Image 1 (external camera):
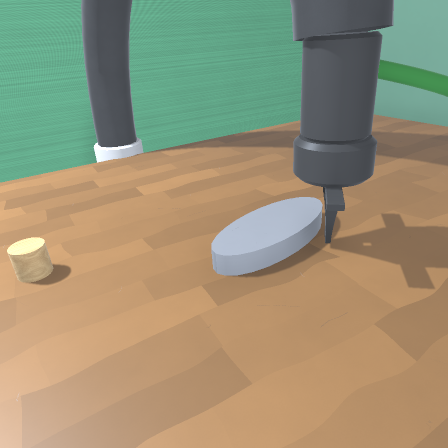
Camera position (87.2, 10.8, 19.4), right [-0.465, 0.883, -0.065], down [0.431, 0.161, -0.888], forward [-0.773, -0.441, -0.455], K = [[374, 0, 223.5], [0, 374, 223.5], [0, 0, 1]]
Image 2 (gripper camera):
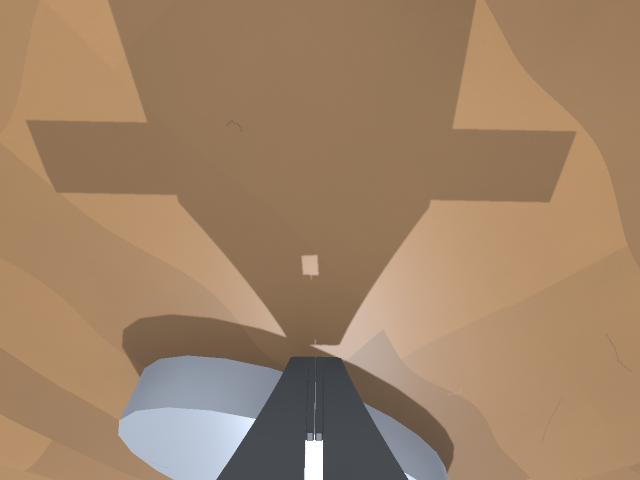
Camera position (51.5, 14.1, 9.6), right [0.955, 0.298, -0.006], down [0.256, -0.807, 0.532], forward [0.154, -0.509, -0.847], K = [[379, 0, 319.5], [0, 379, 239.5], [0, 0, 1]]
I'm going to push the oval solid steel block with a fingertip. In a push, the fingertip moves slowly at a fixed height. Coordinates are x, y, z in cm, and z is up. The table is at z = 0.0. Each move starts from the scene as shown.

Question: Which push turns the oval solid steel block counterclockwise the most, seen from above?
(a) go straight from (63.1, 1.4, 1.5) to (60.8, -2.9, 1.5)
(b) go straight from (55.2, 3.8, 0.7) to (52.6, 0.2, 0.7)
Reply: (b)

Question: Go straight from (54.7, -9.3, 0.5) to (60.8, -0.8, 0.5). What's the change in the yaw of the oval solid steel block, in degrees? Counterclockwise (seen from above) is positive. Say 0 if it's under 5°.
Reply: 38

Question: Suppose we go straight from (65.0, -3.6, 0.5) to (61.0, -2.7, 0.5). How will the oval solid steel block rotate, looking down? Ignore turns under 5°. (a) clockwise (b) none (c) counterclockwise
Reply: b

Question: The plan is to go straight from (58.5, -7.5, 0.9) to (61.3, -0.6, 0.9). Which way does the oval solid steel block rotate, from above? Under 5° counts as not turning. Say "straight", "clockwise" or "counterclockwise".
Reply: counterclockwise
